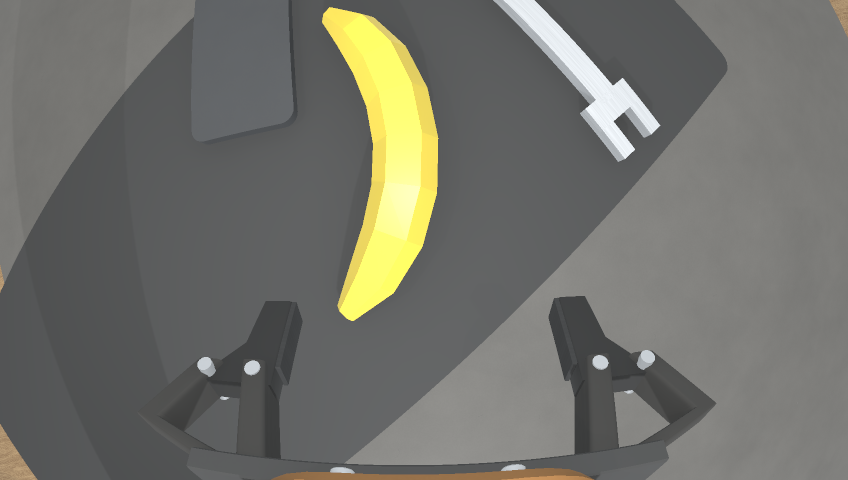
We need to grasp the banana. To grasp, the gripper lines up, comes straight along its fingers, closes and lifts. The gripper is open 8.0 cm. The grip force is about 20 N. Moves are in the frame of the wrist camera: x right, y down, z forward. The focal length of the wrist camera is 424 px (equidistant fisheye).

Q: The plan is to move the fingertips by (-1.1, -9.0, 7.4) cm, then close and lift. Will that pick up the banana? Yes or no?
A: No

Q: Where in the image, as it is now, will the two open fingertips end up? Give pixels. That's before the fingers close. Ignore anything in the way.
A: (323, 107) and (481, 103)
